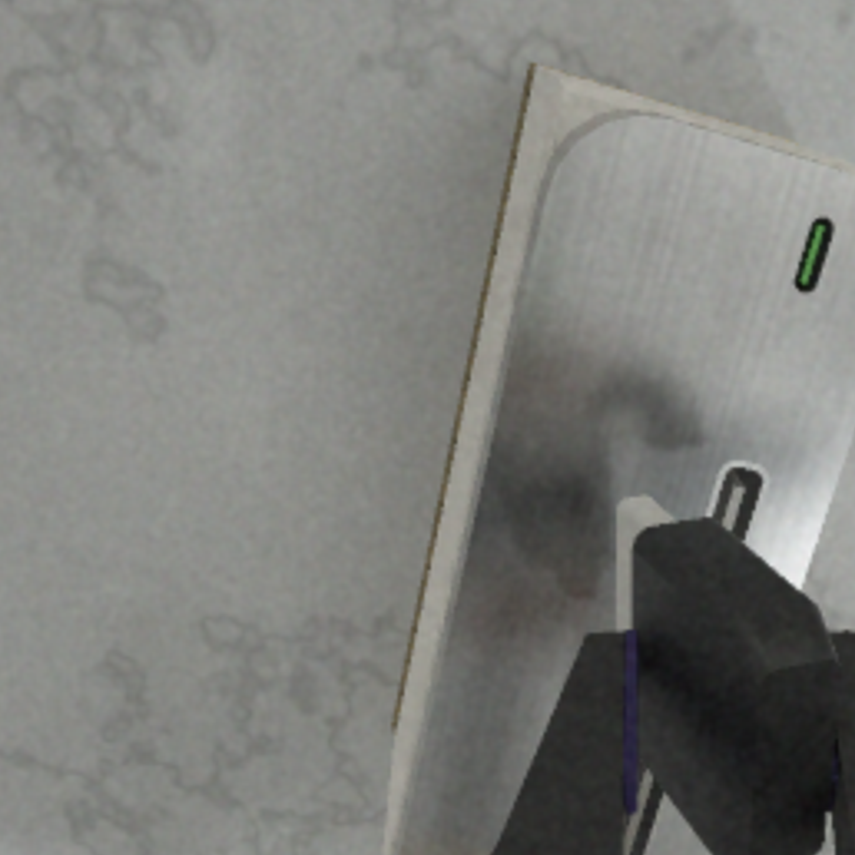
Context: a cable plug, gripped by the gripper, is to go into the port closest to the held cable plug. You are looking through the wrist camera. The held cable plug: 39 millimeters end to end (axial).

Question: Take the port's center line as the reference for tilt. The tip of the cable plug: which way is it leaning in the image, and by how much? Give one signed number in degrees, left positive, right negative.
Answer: 13.9°
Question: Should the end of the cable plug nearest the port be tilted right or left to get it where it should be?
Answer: right
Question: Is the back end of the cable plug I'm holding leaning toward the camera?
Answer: No.
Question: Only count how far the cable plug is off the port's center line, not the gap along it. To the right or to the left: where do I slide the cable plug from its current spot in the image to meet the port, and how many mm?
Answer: To the right, 11.2 mm
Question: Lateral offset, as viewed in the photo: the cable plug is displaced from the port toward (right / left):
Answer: Left
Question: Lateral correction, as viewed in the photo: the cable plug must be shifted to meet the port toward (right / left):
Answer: Right
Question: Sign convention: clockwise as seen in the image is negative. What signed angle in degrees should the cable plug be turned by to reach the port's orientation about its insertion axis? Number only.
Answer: -15.4
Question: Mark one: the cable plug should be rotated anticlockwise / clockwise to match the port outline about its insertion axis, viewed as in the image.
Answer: clockwise
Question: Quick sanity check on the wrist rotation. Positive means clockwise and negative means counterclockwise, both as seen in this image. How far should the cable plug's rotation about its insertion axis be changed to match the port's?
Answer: 15.4°
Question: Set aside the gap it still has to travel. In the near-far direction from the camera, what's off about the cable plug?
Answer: It's too near the camera.
